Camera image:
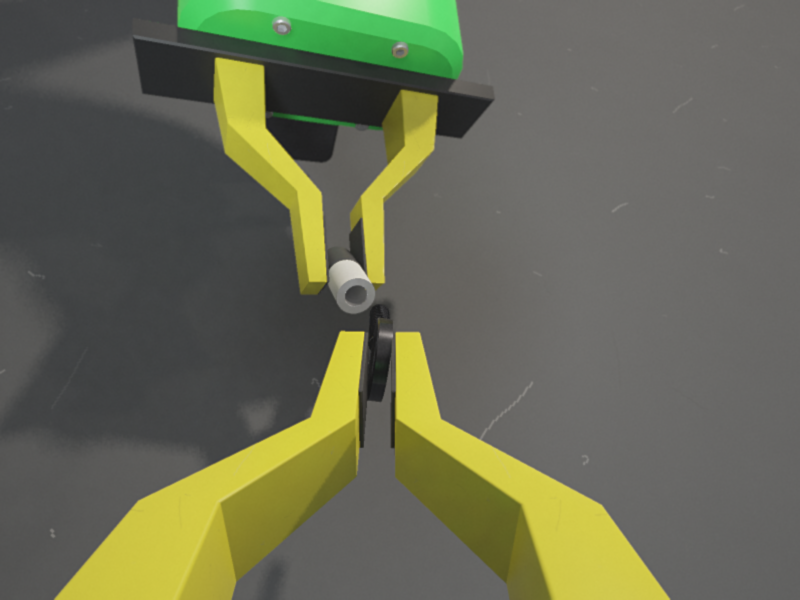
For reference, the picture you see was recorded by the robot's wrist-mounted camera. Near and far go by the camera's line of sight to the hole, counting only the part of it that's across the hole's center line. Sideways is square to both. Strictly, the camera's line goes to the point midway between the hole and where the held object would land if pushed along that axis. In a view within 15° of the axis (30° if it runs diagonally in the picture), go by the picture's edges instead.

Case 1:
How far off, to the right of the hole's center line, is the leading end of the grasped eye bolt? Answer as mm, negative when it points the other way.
3

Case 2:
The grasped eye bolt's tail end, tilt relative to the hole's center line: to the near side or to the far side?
near side

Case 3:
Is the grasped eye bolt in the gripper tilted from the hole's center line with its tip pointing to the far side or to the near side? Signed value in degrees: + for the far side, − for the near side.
10

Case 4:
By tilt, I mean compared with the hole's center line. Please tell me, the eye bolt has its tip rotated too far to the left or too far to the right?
Too far to the right.

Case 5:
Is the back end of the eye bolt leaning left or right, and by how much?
Left, 15°

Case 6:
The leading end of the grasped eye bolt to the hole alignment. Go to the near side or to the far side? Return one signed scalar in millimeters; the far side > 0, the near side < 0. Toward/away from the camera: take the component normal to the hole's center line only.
-2

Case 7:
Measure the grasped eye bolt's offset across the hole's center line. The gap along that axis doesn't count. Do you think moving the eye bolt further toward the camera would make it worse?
No
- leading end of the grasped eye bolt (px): x=379, y=312
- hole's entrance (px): x=356, y=296
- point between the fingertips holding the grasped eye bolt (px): x=379, y=358
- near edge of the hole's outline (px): x=350, y=287
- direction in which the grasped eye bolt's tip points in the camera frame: [-0.02, -0.46, 0.89]
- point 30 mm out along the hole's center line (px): x=393, y=359
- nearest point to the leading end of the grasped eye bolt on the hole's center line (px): x=365, y=312
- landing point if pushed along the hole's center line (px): x=369, y=296
